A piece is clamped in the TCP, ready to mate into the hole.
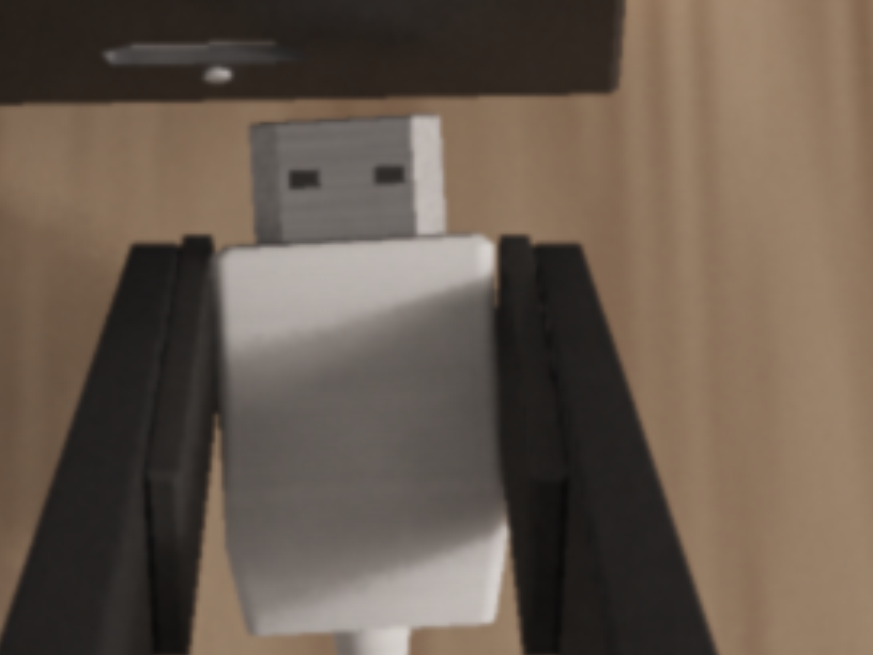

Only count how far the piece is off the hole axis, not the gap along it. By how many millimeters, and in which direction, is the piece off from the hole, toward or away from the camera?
2.8 mm away from the camera

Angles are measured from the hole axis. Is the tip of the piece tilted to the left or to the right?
The tip is tilted to the left.

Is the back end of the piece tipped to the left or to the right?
right

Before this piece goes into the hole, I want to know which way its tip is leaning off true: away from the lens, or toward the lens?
Toward the lens

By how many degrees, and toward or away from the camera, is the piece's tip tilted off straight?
13 degrees, toward the camera.

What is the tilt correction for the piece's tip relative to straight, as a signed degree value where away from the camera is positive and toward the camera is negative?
+13°

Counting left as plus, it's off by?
-10.3 mm

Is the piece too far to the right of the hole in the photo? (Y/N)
Y

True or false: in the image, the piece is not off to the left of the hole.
True
